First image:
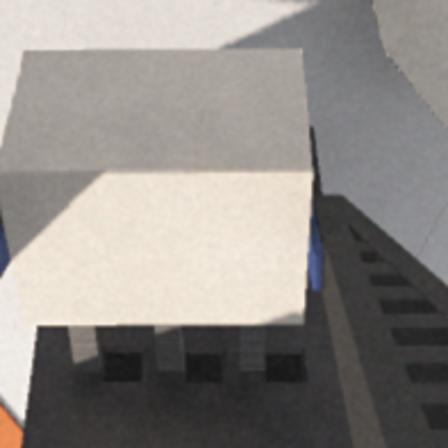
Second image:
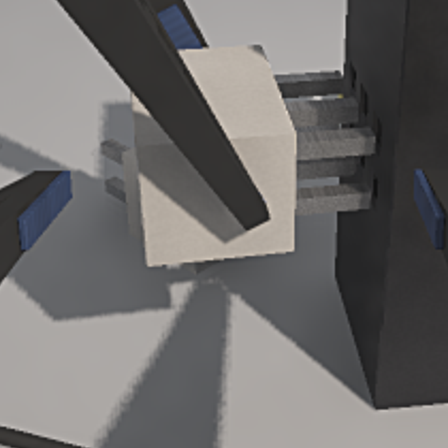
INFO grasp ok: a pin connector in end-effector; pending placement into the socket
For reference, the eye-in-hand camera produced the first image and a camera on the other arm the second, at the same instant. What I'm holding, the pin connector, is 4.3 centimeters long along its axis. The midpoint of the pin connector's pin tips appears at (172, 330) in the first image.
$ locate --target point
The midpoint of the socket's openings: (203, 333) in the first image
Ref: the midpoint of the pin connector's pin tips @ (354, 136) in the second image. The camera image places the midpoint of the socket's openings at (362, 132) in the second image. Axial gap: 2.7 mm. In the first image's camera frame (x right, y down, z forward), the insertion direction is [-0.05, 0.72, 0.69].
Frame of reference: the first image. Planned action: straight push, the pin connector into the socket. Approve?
No. Tilt the pin connector's back end 3 deg right, pivoting on its tip. Move the pin connector 5 mm right and 2 mm farther from the camera. Then guide it straight in.
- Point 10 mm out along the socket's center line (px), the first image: (205, 289)
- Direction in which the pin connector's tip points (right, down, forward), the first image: [0.00, 0.73, 0.69]
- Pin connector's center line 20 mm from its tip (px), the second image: (253, 145)
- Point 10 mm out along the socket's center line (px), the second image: (313, 134)
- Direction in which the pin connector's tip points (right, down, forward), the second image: [0.98, -0.09, 0.17]
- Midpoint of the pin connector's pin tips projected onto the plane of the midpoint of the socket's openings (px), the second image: (367, 136)
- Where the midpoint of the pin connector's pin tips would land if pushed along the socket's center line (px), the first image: (172, 341)

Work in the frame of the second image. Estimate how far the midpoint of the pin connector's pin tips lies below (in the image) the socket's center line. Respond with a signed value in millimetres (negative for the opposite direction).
1
